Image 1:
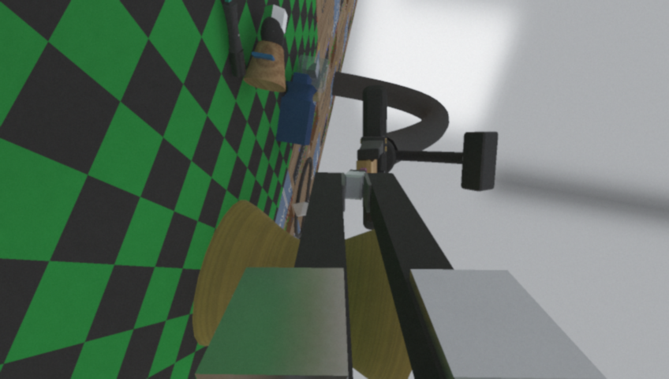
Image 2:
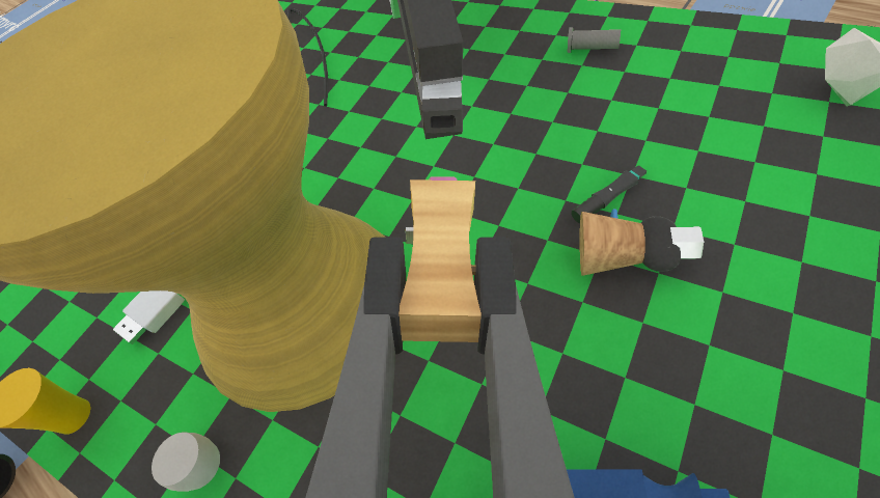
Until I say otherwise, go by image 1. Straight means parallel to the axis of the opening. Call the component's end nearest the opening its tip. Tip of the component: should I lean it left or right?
Right.
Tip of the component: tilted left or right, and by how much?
Left by 2°
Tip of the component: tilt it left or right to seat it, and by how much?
Right by 2°
